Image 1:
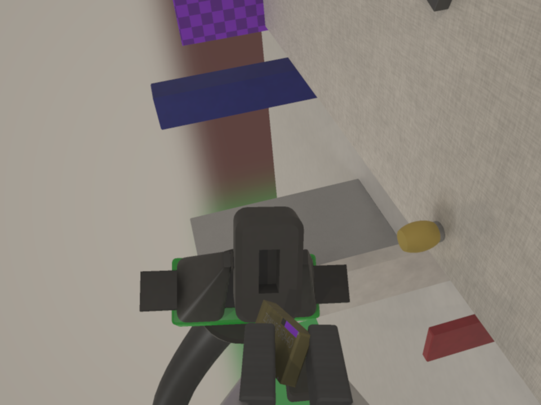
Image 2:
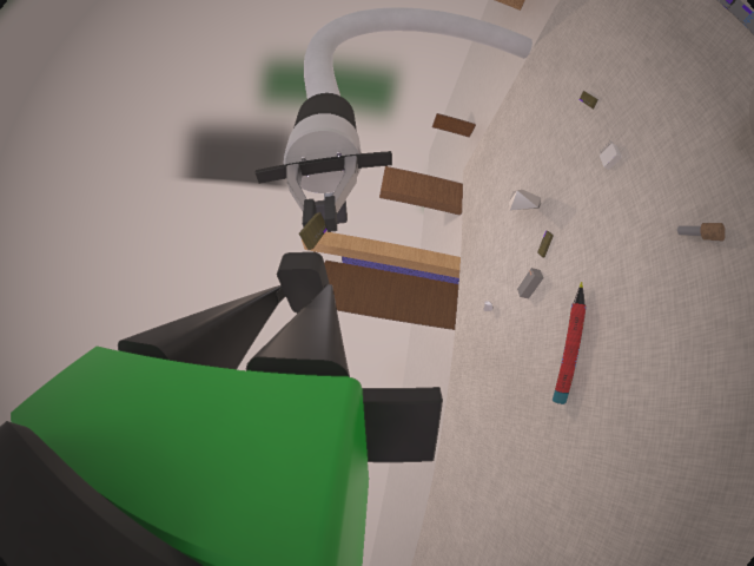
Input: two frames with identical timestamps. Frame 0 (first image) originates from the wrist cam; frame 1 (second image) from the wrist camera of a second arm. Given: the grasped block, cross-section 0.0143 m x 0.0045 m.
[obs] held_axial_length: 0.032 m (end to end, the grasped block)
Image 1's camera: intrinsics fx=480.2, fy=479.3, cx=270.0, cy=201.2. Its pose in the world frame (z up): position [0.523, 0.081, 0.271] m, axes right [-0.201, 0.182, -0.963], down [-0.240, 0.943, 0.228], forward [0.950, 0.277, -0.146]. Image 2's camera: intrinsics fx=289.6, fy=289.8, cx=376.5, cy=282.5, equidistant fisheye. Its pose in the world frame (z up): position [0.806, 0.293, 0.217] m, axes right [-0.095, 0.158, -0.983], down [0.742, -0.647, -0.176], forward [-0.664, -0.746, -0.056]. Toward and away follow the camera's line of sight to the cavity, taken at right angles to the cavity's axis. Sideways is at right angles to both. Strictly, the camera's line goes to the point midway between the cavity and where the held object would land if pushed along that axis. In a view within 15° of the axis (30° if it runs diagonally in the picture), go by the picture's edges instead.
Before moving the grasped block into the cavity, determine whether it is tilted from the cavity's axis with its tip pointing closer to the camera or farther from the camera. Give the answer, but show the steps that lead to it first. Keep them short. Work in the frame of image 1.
Tip at [261, 321]
30 mm back along its center line: [294, 357]
If it were straight, that would be at [274, 378]
The difference has a component of 12.1 px closer to the camera
At about 3.27 px/mm, that's 12.1 / 3.27 = 3.7 mm
Its tail end leans asin(3.7 / 30) = 7° that way, so its tip points farther from the camera
Answer: Farther

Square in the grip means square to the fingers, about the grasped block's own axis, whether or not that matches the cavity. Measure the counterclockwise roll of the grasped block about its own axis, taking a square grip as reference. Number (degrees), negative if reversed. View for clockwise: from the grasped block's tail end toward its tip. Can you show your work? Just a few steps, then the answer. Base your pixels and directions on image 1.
Across its tip, its midline runs from [255, 340] to [268, 302]
Square in the fingers, that would run from [261, 341] to [262, 302]
So it's rolled about 19° clockwise
Answer: -19

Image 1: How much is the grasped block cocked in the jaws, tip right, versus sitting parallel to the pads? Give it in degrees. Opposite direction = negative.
-18

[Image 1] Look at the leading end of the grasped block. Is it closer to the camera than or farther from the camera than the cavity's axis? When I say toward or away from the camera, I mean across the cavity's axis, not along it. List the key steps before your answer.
Image 1: tip at [261, 321], cavity at [269, 271]
Image 2: tip at [305, 241], cavity at [308, 274]
Let g be the gap along the axis, d the offset away from image 1's camera, and s the offset to the right in image 1
s ≈ -6.9 mm
In image 1 it looks 14.6 mm out along the axis: 0.41 g + 0.91 d + 0.04 s = 14.6
In image 2 it looks 21.4 mm out along the axis: 0.76 g + 0.65 d + 0.08 s = 21.4
Solving: g = 24.2 mm, d = 5.4 mm
Answer: Farther

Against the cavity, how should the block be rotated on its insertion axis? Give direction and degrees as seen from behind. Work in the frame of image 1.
Anticlockwise 22°

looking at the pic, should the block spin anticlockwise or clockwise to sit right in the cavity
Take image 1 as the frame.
anticlockwise

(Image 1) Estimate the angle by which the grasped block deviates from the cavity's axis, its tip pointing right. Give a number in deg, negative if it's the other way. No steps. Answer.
-13

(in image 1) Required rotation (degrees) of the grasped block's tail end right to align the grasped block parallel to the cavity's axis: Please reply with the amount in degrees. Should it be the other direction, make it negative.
-13
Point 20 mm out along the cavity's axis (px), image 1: [276, 295]
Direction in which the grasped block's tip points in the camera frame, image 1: [-0.31, -0.08, 0.95]
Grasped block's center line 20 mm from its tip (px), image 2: [316, 227]
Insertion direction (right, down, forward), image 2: [-0.02, 0.75, -0.66]
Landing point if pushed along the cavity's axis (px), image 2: [297, 267]
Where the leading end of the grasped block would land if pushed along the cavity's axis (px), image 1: [254, 289]
